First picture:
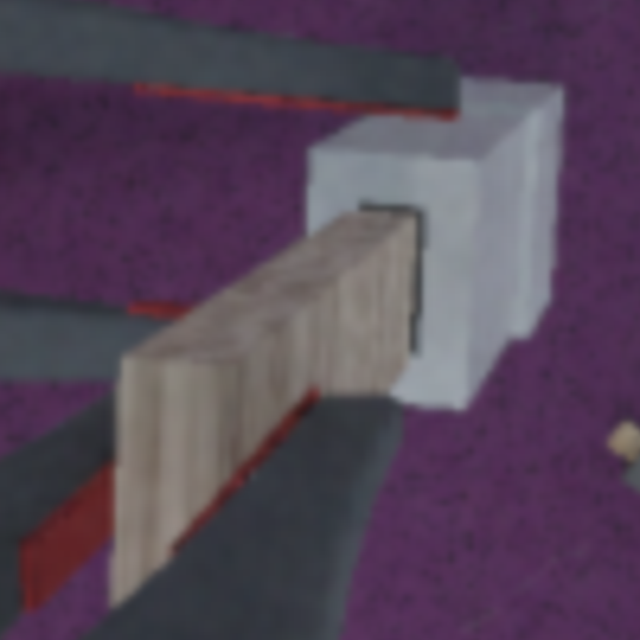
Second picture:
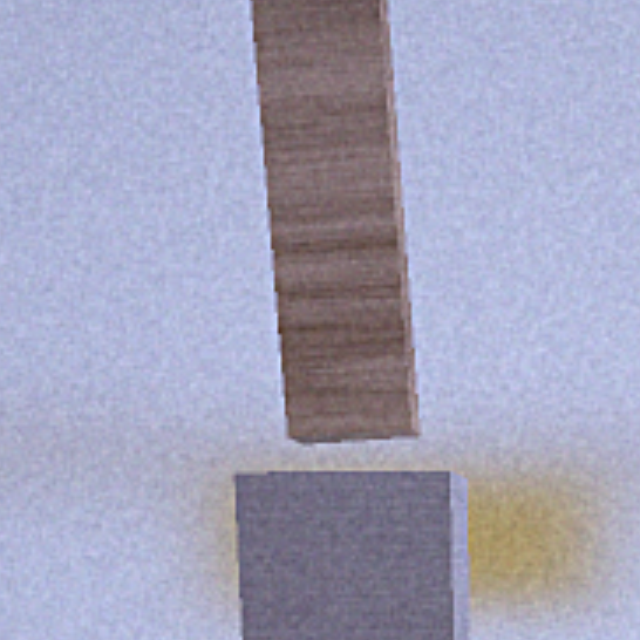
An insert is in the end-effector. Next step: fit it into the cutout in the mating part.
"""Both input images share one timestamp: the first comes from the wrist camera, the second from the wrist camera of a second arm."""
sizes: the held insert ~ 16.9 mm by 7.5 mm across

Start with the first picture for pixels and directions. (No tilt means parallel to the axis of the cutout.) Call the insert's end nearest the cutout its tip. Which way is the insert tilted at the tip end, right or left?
Left
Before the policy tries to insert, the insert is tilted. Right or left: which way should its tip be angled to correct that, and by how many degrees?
Right, 3 degrees
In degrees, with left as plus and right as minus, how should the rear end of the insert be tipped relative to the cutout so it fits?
+3°
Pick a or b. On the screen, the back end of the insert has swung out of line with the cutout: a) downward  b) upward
b
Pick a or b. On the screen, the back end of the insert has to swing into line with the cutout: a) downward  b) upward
a
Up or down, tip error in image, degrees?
Down 3°
